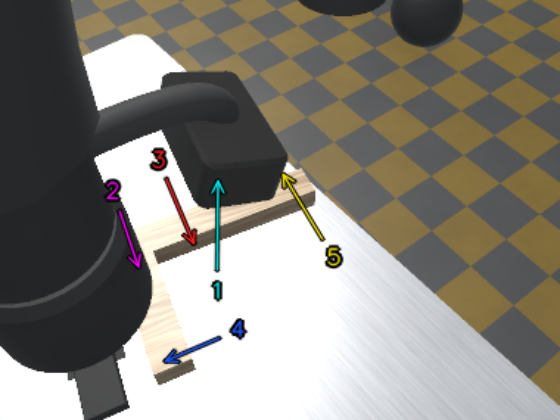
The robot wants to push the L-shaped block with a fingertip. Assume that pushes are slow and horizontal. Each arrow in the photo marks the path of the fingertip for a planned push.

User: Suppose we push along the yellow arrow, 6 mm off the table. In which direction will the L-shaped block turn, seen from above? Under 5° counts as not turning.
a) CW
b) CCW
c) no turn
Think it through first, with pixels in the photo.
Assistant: The push goes from (322, 239) to (283, 174).
In the photo, it goes mostly up.
The center of mass is at (196, 251).
The push's line passes right of the center of mass.
Pushing up, right of the center of mass, turns it counterclockwise.
Answer: b
